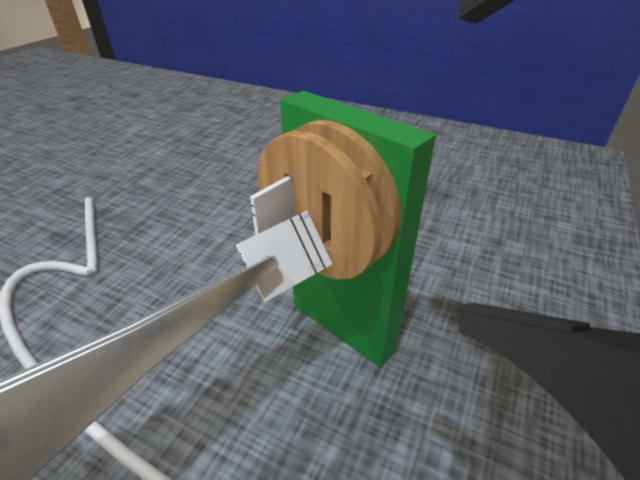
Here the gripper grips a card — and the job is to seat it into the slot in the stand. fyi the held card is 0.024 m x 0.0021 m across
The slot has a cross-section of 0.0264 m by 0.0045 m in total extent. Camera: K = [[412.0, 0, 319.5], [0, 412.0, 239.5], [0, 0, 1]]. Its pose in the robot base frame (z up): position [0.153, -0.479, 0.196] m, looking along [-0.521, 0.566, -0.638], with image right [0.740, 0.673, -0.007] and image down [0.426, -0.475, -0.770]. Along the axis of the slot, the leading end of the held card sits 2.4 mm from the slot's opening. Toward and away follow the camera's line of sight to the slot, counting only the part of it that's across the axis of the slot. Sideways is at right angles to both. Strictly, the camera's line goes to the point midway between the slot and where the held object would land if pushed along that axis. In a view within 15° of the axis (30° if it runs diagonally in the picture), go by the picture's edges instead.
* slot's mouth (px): (326, 221)
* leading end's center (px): (319, 237)
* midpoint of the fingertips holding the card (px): (270, 260)
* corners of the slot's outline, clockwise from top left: (321, 191), (330, 196), (329, 249), (321, 244)
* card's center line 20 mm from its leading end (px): (277, 259)
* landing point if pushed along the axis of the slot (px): (322, 234)
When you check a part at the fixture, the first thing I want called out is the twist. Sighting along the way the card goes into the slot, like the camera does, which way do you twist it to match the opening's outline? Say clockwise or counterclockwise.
clockwise
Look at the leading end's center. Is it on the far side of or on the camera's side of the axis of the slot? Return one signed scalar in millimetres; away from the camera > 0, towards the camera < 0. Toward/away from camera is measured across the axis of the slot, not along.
7
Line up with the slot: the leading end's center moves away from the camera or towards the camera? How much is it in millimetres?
towards, 7 mm
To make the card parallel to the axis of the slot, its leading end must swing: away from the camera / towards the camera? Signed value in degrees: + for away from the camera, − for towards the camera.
10
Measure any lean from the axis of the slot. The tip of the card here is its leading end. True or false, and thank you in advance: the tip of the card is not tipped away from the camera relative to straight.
True
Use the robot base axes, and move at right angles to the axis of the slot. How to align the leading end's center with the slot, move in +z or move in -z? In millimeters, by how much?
+z, 8 mm
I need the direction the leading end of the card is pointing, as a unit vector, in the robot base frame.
[0.20, 0.98, 0.05]
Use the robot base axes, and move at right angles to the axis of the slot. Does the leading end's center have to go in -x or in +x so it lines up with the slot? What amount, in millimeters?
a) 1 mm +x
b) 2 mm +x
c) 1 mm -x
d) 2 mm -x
b
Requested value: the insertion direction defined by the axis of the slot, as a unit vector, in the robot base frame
[0.00, 1.00, 0.00]
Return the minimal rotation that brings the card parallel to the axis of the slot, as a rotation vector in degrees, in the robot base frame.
[-3, 0, 11]
